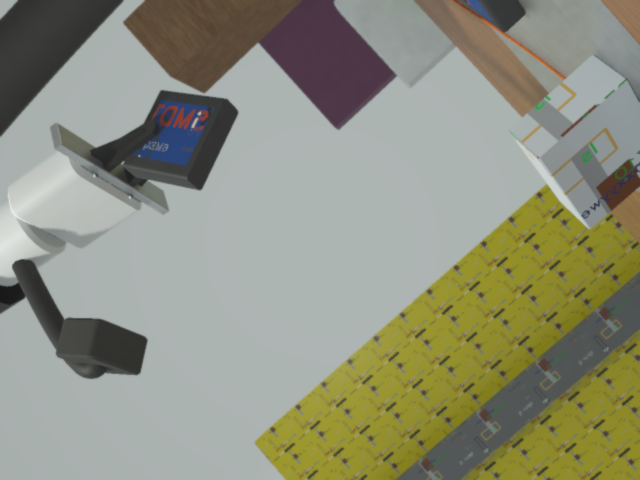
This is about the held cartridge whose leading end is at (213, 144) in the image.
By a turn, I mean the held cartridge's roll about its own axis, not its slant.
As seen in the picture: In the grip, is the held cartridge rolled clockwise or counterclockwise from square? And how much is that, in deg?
Clockwise, 5°

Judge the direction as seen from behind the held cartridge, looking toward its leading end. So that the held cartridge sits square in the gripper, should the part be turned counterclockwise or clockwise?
Clockwise

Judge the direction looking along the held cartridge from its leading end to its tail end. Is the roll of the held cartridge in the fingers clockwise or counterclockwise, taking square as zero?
Clockwise
